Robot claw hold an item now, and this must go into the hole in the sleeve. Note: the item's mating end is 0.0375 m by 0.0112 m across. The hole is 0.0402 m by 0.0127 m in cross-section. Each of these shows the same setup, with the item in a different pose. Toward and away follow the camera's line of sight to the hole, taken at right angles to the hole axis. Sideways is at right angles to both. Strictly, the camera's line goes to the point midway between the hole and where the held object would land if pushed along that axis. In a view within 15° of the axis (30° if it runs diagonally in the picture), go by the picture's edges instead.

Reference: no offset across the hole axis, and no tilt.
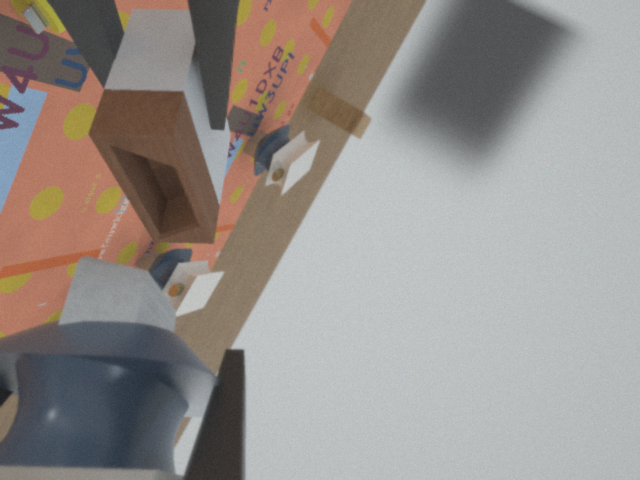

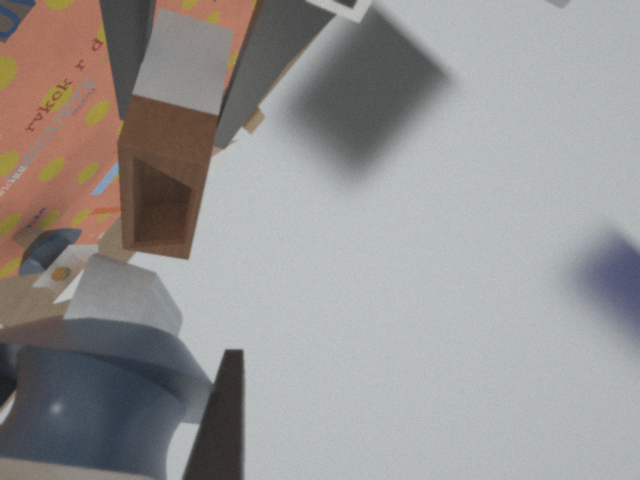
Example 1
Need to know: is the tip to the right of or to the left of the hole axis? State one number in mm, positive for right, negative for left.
1
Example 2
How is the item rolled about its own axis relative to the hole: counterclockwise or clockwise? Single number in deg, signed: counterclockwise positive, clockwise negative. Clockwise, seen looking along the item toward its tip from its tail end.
18.4

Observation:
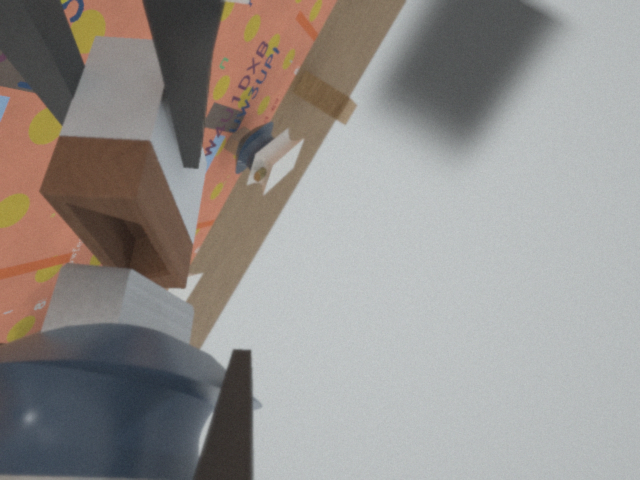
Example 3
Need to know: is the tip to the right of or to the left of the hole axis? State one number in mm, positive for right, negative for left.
6
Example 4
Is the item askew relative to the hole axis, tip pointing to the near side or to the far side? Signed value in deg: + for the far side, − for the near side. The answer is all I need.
-0.2
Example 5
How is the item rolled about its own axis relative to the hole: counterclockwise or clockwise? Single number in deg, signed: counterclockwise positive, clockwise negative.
21.6

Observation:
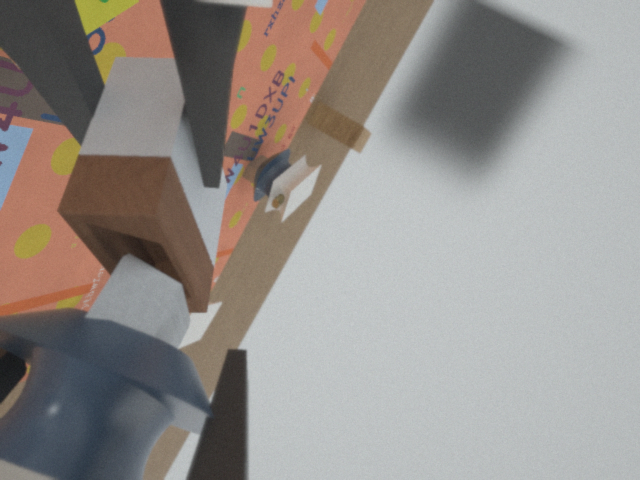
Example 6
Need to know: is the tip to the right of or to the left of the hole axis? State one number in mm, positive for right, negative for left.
5
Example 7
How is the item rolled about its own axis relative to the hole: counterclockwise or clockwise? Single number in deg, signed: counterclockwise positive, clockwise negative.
-9.0

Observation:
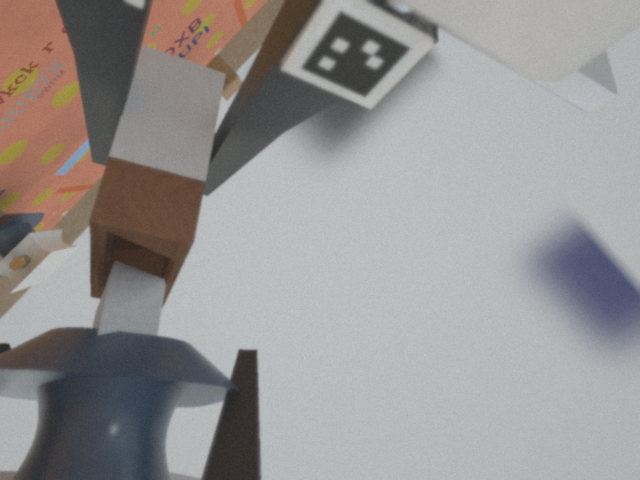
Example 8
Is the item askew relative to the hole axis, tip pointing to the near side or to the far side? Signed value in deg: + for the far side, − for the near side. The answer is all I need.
-1.0
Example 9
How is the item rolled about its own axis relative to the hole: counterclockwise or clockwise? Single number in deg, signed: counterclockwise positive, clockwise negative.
-4.5

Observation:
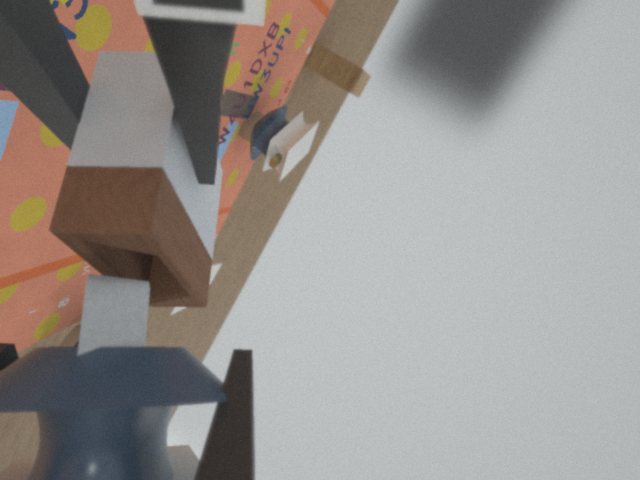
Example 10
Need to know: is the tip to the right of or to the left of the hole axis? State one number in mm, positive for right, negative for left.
-4
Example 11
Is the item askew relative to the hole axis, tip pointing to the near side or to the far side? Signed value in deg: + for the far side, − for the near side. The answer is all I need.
-9.0
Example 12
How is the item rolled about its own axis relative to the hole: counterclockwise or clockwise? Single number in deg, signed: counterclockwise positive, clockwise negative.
-21.2

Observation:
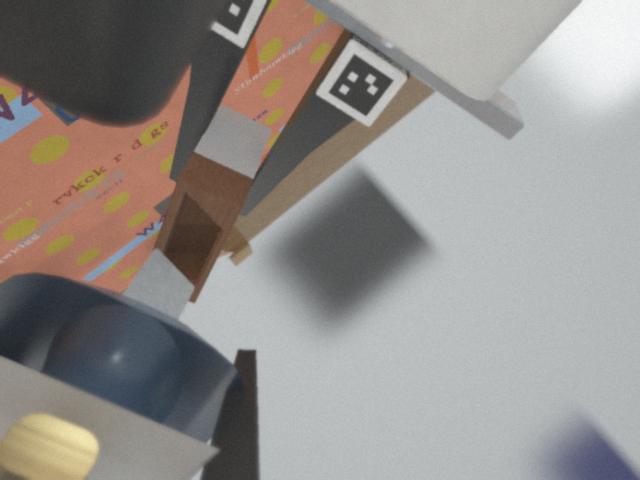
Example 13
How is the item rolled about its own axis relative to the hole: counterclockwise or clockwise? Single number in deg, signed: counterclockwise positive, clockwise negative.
-1.3

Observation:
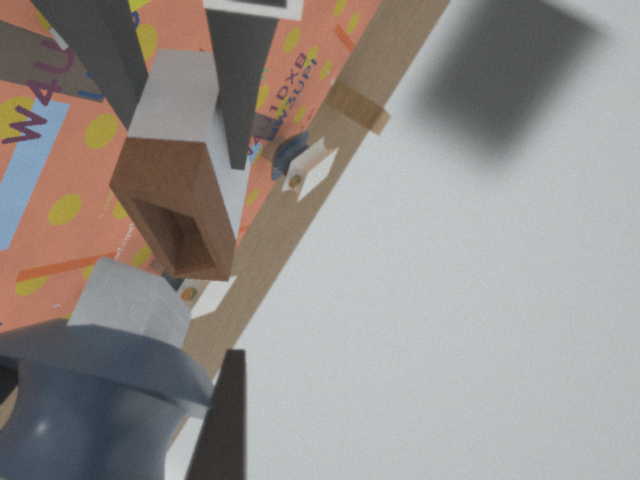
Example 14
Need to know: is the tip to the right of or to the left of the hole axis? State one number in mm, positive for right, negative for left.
-2
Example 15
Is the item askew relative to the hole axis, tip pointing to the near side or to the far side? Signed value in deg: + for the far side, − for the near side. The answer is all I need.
-4.7
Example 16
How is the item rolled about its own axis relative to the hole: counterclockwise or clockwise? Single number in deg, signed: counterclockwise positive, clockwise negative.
0.0
